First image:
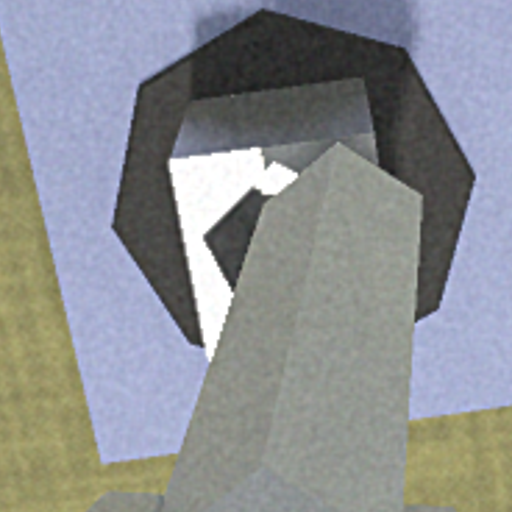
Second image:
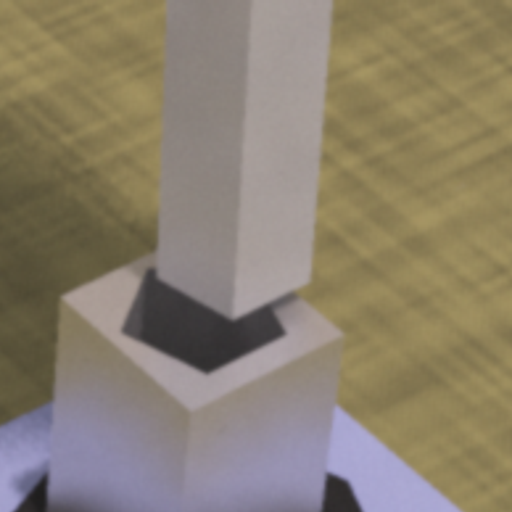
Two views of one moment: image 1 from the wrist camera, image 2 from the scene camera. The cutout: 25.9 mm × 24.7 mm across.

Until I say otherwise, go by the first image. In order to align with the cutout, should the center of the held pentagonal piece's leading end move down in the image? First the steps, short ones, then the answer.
Leading end at [345, 225], cutout at [289, 252]
Gap along the axis ≈ 3.7 mm
Pushed straight in, it lands at [344, 219]
Its miss has a component of 31.7 px up in the image
Scale that way ≈ 6.5 px/mm
Offset = 31.7 / 6.5 = 4.9 mm
Answer: Yes
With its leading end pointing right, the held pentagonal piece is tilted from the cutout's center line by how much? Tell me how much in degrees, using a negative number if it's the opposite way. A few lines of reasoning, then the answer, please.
Leading end at [345, 225]
50 mm back along its center line: [322, 345]
If it were straight, that would be at [354, 323]
The difference has a component of 33.2 px left
At about 8.02 px/mm, that's 33.2 / 8.02 = 4.1 mm
Its tail end leans asin(4.1 / 50) = 5° that way, so its leading end points right
Answer: 5
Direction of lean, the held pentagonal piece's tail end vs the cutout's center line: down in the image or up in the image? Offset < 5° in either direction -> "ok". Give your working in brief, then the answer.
Leading end at [345, 225]
50 mm back along its center line: [322, 345]
If it were straight, that would be at [354, 323]
The difference has a component of 22.1 px down in the image
At about 7.76 px/mm, that's 22.1 / 7.76 = 2.8 mm
Its tail end leans asin(2.8 / 50) = 3° that way, so its leading end points up in the image
Answer: ok
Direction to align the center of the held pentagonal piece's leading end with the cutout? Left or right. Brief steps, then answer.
Leading end at [345, 225], cutout at [289, 252]
Gap along the axis ≈ 3.7 mm
Pushed straight in, it lands at [344, 219]
Its miss has a component of 56.1 px right
Scale that way ≈ 6.54 px/mm
Offset = 56.1 / 6.54 = 8.6 mm
Answer: Left
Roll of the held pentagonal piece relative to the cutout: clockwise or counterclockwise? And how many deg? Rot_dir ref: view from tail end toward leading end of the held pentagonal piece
Clockwise, 4°
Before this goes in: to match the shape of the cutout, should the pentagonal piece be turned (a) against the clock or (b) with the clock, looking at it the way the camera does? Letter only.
a
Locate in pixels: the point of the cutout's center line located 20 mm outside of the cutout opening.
[289, 288]
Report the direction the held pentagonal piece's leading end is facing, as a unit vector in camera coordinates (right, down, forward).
[0.00, -0.51, 0.86]
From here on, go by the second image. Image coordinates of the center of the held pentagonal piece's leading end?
[233, 261]
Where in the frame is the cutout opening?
[202, 315]
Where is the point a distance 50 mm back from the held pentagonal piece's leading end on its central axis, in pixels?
[247, 21]
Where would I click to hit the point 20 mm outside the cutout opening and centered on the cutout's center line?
[211, 215]
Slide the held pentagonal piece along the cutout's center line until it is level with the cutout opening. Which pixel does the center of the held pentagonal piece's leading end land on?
[231, 280]
